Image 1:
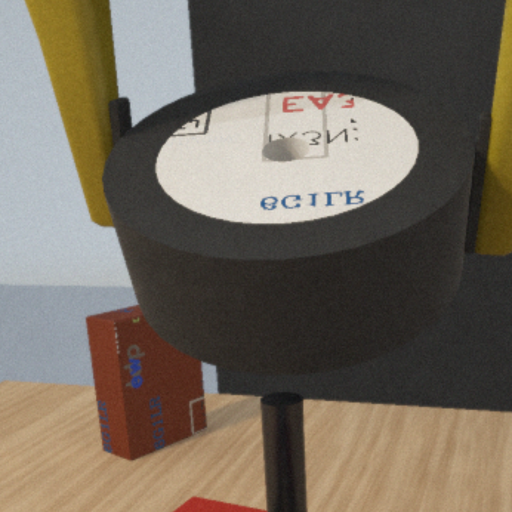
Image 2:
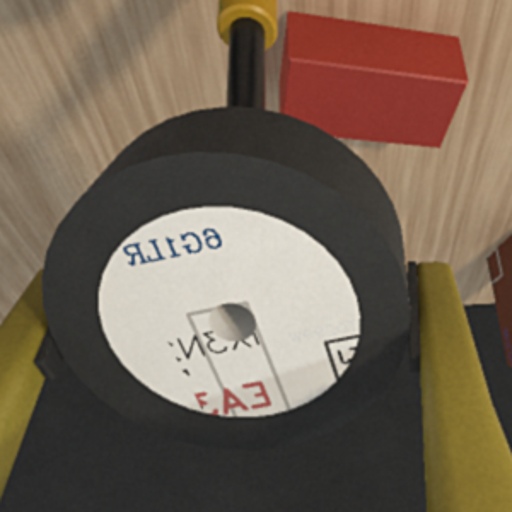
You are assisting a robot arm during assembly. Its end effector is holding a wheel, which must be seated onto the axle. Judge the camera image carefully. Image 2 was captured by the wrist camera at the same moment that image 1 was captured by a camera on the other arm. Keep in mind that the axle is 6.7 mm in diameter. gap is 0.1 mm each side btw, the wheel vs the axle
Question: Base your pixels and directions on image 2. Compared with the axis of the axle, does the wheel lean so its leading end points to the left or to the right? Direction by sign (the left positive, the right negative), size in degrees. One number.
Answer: -8.1

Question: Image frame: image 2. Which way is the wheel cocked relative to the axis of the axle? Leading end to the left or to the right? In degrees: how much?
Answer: right, 8.1°

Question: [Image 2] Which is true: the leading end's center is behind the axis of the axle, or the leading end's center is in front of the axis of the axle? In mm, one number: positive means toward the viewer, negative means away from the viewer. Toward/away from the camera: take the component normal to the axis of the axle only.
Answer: -12.0

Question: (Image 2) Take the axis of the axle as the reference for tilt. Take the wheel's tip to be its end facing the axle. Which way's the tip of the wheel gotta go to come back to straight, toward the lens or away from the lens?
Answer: Toward
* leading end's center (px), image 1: [297, 264]
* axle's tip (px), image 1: [281, 398]
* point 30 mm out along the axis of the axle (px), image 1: [272, 201]
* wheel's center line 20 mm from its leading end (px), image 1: [286, 150]
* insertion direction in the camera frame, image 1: [0.04, 0.95, 0.31]
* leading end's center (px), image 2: [252, 255]
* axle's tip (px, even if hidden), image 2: [245, 124]
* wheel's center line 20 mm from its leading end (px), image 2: [232, 321]
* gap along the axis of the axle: 19.1 mm
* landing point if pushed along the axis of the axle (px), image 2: [253, 170]
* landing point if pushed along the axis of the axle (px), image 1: [301, 375]

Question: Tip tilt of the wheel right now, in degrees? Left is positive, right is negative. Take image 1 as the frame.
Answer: -3.2°
